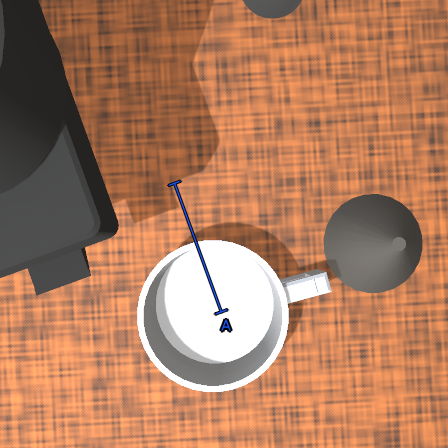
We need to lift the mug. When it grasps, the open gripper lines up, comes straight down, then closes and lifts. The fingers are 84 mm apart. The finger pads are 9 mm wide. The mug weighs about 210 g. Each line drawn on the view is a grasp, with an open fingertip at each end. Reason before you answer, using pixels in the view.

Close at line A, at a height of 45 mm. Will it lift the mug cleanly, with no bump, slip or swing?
Open fingertips: [174, 183] and [221, 311]
Way in: clear.
The fingers overlap it by 31 mm from their tips.
Width at the pads: 5 mm
Once gripped, the pads press on it about 10° from head-on.
Weight: about 210 g
Center of mass: [222, 305], 42 mm horizontally from the middle of where it's gripped
The pads can hold that.
Answer: Yes.
